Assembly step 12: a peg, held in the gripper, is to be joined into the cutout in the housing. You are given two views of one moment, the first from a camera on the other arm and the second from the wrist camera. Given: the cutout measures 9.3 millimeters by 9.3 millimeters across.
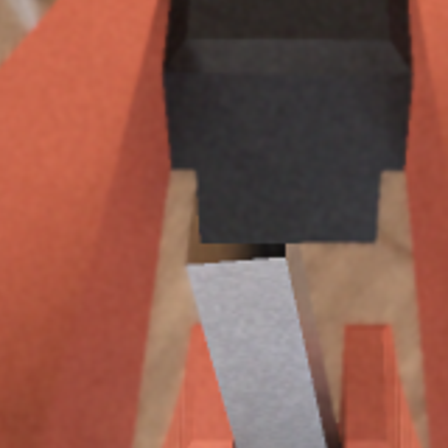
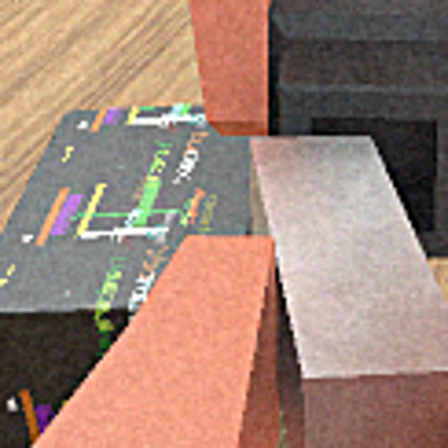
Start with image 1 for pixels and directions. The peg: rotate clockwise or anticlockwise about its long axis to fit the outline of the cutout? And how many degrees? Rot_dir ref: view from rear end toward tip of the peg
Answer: 0°

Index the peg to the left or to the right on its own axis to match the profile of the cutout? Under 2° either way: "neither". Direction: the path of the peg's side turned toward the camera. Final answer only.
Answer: neither

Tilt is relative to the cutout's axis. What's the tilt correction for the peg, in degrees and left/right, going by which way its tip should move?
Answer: 8° right

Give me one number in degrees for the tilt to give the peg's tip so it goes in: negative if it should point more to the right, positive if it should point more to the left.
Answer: -8°

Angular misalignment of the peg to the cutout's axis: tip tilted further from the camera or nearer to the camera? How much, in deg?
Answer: Further, 7°

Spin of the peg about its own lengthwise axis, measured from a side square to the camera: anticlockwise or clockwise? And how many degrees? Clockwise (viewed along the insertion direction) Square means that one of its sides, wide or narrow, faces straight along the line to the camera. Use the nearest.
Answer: Anticlockwise, 13°

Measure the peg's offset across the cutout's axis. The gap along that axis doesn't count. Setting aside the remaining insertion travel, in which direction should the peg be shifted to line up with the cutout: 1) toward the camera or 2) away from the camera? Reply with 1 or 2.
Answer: 2

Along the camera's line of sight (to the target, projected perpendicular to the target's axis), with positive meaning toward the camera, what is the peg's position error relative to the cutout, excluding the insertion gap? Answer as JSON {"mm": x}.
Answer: {"mm": 0.7}

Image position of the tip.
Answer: (238, 222)

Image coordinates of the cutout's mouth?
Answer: (290, 175)

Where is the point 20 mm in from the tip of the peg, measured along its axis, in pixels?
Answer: (272, 366)

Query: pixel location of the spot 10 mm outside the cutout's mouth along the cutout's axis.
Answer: (290, 245)

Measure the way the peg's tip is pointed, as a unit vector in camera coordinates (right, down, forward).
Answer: [-0.12, -0.80, -0.58]

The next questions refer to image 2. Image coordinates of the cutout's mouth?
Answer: (373, 176)

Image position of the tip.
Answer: (310, 193)

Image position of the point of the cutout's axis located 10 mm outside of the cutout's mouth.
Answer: (371, 235)

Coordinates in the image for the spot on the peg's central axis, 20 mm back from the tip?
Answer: (341, 294)

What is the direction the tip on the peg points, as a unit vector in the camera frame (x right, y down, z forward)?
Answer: [-0.18, -0.36, 0.92]

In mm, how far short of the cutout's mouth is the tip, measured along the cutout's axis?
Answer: 5.4 mm

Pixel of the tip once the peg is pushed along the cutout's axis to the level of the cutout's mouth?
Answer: (313, 163)

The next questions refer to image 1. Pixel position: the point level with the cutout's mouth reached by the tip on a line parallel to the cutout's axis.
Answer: (236, 184)
